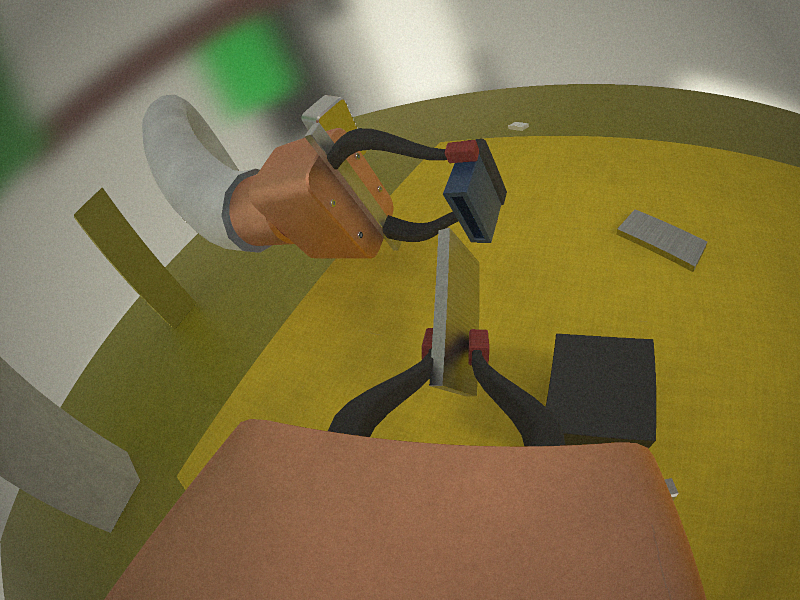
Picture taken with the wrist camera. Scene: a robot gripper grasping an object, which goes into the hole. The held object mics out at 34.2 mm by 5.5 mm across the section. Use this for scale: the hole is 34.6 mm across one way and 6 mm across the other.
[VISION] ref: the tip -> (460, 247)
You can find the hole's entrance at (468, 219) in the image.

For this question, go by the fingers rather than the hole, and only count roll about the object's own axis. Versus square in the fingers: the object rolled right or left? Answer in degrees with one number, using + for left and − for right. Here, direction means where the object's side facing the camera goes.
24

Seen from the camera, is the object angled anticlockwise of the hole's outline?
Yes

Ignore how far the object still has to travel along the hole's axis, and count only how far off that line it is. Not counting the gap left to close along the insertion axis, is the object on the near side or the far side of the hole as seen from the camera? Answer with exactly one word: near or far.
near

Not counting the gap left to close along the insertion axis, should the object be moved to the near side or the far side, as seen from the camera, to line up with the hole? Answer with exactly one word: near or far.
far

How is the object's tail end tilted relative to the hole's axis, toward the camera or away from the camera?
Toward

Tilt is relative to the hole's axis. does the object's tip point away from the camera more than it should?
yes

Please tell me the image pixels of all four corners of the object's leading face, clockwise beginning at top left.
(438, 230), (449, 227), (479, 261), (469, 263)

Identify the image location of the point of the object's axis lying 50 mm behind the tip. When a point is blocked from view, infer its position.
(457, 349)

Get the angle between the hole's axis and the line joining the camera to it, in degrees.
55°

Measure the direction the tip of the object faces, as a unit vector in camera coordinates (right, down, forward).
[0.09, -0.93, 0.37]

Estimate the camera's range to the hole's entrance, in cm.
17.6 cm

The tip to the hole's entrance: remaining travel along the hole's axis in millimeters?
20.6 mm
